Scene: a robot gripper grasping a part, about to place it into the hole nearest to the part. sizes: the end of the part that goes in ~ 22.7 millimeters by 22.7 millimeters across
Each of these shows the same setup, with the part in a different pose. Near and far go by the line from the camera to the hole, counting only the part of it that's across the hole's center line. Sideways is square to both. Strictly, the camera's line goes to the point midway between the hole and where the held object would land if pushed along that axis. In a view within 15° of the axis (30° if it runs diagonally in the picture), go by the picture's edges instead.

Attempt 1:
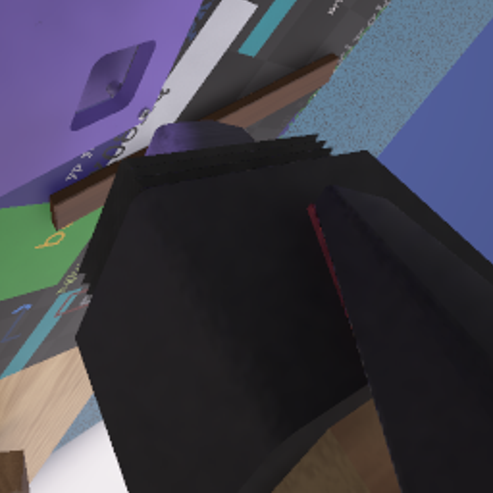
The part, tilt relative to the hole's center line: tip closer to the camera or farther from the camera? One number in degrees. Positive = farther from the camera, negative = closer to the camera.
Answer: 20
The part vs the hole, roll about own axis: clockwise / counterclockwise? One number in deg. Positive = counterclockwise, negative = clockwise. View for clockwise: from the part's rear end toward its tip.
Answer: 0
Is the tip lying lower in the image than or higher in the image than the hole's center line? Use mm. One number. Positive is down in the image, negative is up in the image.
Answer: 2
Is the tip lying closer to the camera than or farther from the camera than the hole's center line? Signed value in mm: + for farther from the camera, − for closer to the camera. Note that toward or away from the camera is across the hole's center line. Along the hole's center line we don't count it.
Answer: -5
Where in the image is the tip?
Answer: [176, 150]

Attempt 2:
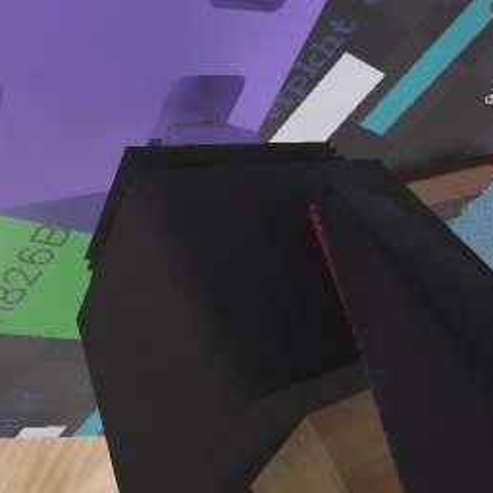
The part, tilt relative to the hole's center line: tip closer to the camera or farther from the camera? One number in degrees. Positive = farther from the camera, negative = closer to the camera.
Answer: 5
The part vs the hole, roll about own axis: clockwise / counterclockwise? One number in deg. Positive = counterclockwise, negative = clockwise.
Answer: 0
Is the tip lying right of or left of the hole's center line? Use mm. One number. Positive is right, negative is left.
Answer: -7
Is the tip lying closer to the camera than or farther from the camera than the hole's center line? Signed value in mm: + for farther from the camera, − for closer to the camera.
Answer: -7
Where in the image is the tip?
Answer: [188, 150]
